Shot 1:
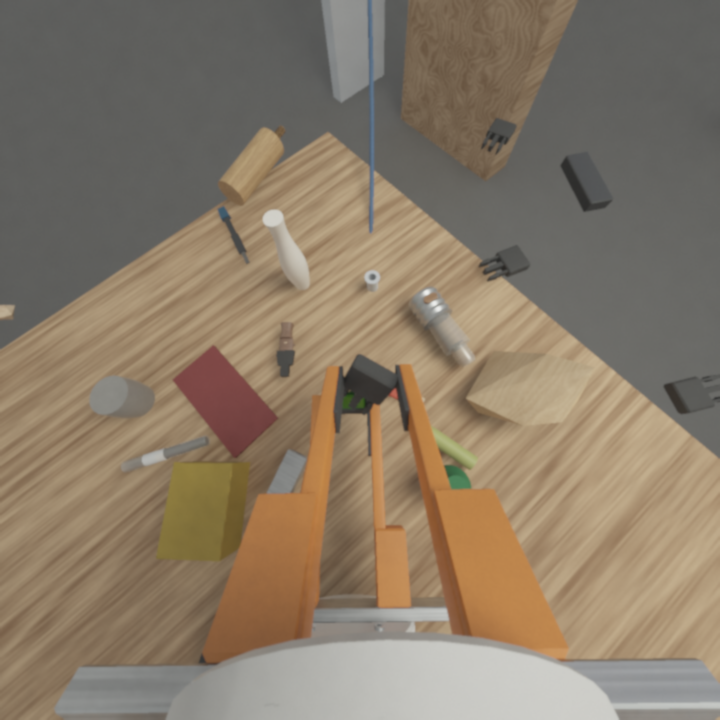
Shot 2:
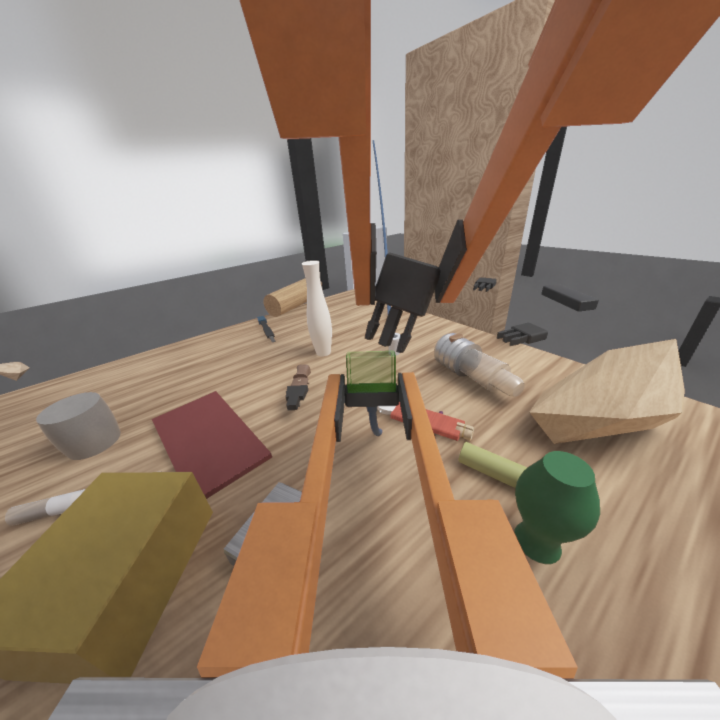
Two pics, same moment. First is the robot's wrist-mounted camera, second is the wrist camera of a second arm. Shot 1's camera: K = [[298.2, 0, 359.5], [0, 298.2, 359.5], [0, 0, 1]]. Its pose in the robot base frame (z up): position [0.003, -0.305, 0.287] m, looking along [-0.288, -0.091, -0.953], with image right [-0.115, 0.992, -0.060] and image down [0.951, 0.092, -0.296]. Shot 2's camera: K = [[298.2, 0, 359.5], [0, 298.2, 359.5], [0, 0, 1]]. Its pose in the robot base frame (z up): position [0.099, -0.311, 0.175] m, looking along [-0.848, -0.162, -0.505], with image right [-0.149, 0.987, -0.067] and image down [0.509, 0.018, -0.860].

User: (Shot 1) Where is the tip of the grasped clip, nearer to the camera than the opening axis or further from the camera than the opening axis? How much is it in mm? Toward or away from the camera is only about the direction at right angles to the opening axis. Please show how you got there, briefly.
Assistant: Shot 1: leading end at (353, 403), opening at (344, 389)
Shot 2: leading end at (383, 345), opening at (370, 354)
Let g be the gap along the axis, d the offset away from shot 1's camera, and s the offset to the right in shot 1
s ≈ 3.9 mm
In shot 1 it looks -9.2 mm out along the axis: 0.42 g + 0.91 d - 0.02 s = -9.2
In shot 2 it looks 3.9 mm out along the axis: 0.96 g + 0.29 d + 0.05 s = 3.9
Solving: g = 8.0 mm, d = -13.7 mm
Answer: Nearer, 13.7 mm

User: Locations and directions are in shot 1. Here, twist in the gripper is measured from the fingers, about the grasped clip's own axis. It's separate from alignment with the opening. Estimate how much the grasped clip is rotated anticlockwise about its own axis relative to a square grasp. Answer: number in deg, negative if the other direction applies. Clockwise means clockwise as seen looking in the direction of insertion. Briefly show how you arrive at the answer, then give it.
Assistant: Across its leading end, its midline runs from (339, 396) to (366, 411)
Square in the fingers, that would run from (337, 401) to (367, 405)
So it's rolled about 24° clockwise
Answer: -24

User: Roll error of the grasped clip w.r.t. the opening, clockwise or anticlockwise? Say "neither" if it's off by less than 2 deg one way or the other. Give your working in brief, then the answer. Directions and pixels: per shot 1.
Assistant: Across its leading end, its midline runs from (339, 396) to (366, 411)
Matched to the opening, that would run from (337, 401) to (367, 405)
So it's rolled about 25° clockwise
Answer: Clockwise

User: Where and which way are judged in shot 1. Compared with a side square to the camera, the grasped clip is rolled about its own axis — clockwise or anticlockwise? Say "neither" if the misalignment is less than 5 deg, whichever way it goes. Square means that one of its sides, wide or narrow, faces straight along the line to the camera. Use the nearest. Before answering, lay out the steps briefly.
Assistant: Across its leading end, its midline runs from (339, 396) to (366, 411)
Square to the camera, that would run from (340, 394) to (365, 412)
So it's rolled about 8° anticlockwise
Answer: Anticlockwise

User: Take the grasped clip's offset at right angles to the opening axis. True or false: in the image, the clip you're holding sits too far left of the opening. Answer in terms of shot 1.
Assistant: False

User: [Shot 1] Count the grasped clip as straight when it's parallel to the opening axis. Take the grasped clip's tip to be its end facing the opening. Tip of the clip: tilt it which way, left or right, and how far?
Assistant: 21° to the right
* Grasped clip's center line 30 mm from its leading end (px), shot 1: (370, 379)
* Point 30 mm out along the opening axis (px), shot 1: (339, 367)
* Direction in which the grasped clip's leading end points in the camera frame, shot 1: [-0.32, 0.54, 0.78]
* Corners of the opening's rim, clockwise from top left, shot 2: (350, 352), (391, 351), (392, 355), (349, 357)
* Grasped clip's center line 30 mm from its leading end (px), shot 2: (407, 281)
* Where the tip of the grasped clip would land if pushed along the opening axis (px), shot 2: (384, 361)
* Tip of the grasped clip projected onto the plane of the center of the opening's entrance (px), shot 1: (353, 408)

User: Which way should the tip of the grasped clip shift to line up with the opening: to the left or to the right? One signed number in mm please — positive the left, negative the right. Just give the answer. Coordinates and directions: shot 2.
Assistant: 6.5
